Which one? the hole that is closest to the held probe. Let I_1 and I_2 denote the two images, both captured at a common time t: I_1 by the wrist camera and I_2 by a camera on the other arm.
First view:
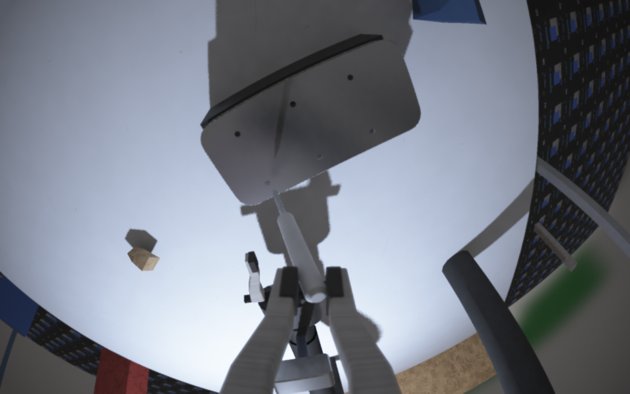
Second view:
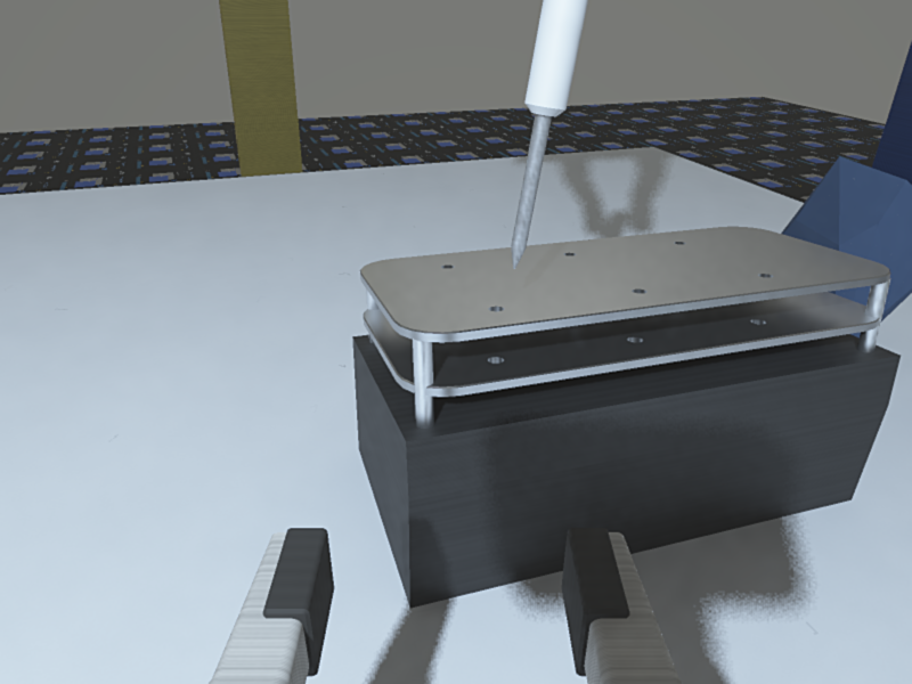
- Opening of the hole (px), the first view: (267, 183)
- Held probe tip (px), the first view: (273, 189)
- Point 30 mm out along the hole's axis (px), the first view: (267, 202)
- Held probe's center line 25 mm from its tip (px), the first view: (280, 205)
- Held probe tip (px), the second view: (514, 268)
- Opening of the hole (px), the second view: (496, 308)
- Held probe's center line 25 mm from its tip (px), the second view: (532, 175)
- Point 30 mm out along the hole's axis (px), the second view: (497, 199)
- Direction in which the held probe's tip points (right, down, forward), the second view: [-0.15, 0.91, 0.39]
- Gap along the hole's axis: 11.5 mm
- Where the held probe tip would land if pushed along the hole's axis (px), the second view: (513, 309)
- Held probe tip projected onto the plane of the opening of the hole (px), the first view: (273, 182)
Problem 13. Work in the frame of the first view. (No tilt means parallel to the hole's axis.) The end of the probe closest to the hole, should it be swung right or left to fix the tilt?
It should be swung right.
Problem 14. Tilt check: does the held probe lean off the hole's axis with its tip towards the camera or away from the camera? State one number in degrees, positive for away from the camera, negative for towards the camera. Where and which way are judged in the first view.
1
